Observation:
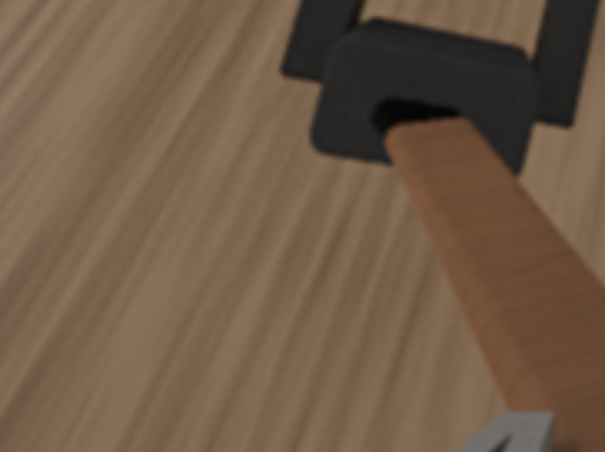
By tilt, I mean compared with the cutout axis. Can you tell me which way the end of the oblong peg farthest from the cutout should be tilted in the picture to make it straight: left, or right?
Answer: Left
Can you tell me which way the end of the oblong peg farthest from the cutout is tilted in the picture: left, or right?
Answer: Right
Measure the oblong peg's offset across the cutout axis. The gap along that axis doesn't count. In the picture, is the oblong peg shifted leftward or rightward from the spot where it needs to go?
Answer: It's shifted rightward.
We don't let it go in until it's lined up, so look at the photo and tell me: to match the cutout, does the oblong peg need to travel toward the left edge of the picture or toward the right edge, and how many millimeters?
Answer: Toward the left edge, 2.3 mm
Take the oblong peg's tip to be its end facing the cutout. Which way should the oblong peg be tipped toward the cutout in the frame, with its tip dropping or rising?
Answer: dropping
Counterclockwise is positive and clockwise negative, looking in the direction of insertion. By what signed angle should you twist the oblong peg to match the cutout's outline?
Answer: -14°
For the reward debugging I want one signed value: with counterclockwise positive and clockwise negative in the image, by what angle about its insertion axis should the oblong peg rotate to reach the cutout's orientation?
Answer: -14°
